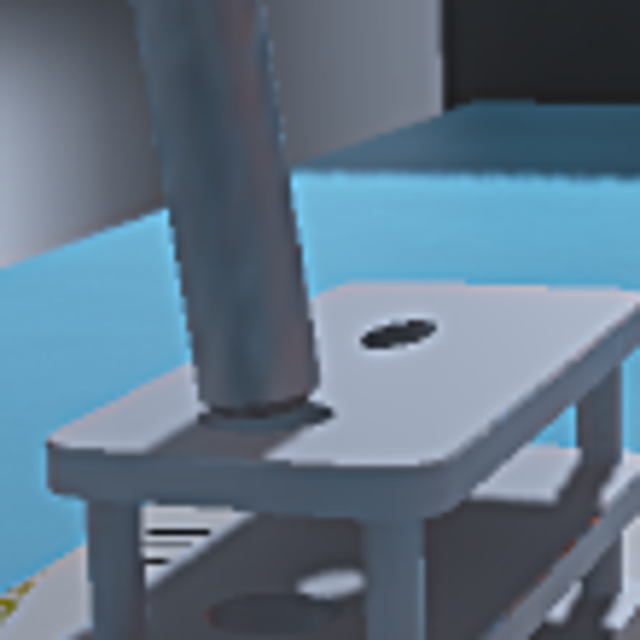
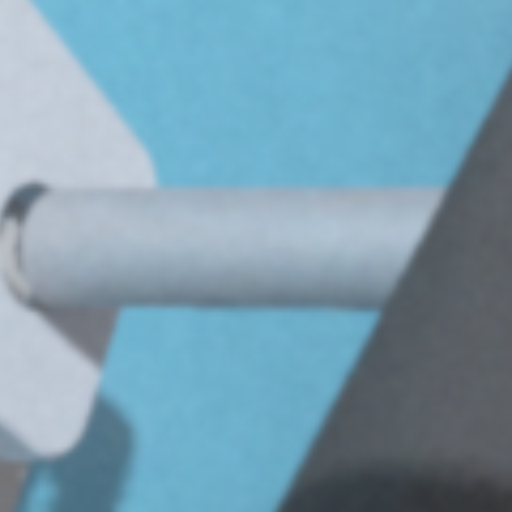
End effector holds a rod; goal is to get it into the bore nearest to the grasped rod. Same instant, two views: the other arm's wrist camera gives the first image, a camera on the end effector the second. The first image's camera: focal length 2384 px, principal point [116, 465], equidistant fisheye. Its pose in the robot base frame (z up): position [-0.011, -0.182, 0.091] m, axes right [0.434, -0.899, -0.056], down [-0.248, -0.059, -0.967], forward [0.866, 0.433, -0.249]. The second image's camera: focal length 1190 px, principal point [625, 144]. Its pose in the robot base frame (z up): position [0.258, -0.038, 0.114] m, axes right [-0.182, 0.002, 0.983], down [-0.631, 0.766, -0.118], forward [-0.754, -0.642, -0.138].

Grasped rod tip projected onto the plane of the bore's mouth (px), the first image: [263, 414]
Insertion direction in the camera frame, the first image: [0.06, 0.97, 0.25]
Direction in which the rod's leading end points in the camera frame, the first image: [0.17, 0.95, 0.25]
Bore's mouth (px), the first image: [265, 415]
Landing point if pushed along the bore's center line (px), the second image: [36, 247]
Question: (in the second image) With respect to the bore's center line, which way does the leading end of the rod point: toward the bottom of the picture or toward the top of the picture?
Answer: Up
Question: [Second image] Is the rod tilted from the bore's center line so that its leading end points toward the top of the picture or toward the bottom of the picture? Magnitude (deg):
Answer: 6° up
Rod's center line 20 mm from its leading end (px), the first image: [227, 186]
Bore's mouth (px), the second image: [39, 246]
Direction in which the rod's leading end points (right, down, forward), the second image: [-0.99, 0.01, 0.16]
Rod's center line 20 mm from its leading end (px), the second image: [240, 248]
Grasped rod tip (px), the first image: [263, 408]
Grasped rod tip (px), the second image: [42, 246]
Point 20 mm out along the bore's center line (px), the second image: [238, 223]
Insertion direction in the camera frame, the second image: [-0.98, 0.12, 0.14]
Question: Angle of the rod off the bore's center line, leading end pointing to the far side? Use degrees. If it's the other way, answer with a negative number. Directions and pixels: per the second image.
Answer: 1
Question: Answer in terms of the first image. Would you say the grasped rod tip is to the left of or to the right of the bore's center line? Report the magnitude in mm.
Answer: 0 mm
